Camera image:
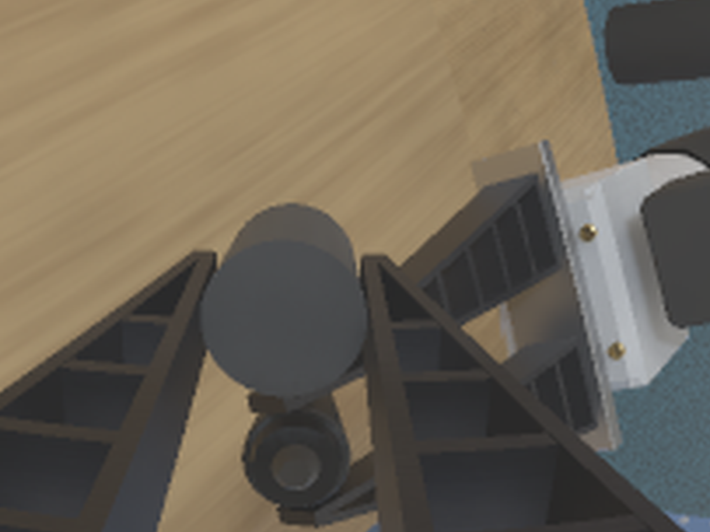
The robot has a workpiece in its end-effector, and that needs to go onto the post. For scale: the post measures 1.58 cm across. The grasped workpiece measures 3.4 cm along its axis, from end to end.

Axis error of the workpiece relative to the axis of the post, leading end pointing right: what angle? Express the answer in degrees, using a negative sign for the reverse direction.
0.9
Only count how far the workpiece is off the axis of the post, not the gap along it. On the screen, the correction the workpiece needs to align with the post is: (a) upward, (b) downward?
(b) downward
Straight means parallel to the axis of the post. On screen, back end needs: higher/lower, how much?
Higher, 14.9°
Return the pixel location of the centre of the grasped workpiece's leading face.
[292, 264]
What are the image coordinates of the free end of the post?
[295, 473]
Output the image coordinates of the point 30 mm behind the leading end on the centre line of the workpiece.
[284, 312]
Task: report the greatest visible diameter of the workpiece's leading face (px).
125 px
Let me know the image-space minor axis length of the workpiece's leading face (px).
120 px
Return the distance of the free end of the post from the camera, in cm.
13.9 cm
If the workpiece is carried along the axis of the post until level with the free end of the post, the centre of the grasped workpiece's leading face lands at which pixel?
[292, 265]
